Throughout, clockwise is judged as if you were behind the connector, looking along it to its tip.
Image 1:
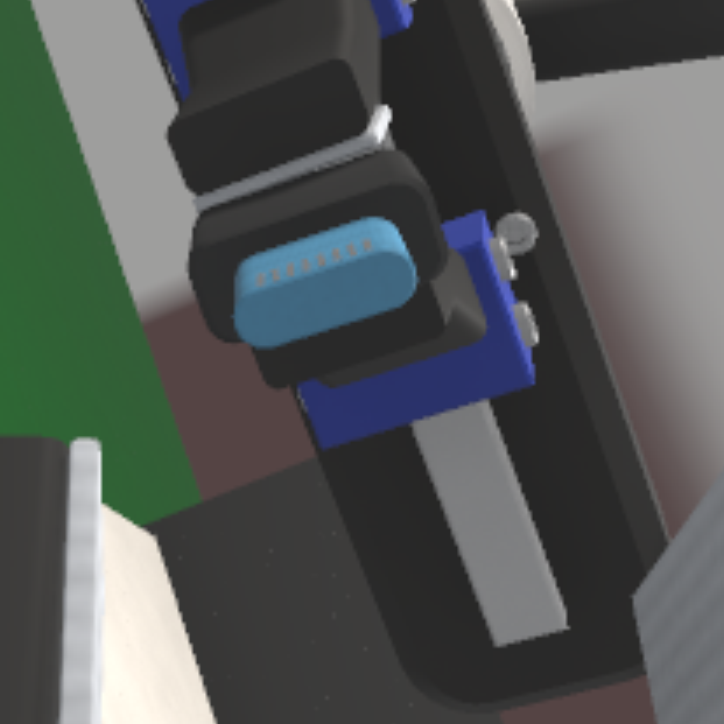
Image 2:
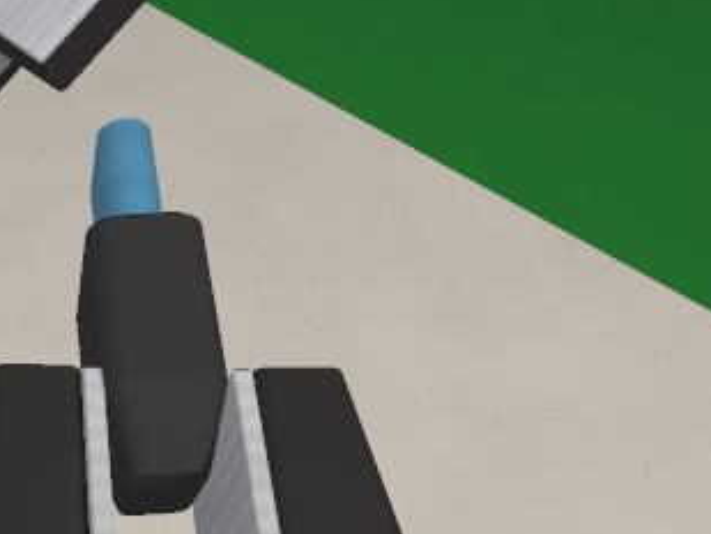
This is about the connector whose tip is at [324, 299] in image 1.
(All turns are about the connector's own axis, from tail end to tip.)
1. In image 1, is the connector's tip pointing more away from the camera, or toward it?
toward
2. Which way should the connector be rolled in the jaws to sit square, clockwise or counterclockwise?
clockwise
